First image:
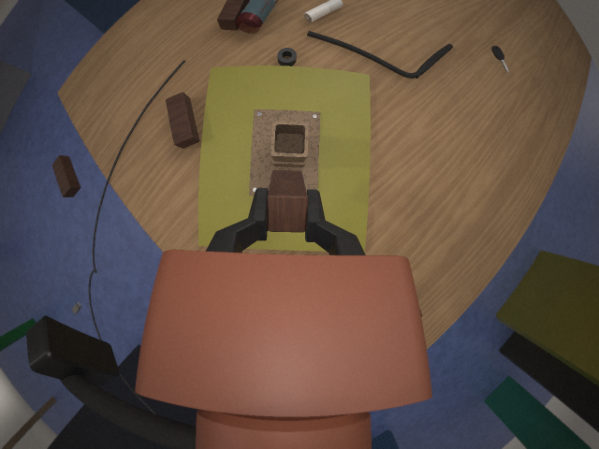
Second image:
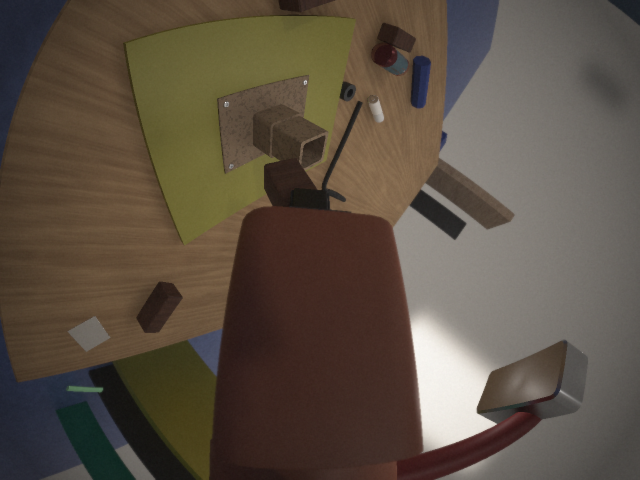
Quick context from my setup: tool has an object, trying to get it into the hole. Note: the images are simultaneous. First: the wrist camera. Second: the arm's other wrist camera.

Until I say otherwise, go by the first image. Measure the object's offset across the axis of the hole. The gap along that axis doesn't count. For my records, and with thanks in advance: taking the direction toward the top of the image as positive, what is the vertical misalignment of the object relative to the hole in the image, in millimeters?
-35 mm
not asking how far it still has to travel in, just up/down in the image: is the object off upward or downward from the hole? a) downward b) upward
a
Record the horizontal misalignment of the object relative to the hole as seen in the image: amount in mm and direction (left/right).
2 mm left
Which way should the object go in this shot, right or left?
It should go right.
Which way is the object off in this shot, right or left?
It's off to the left.
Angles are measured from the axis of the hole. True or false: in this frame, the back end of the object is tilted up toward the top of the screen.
False
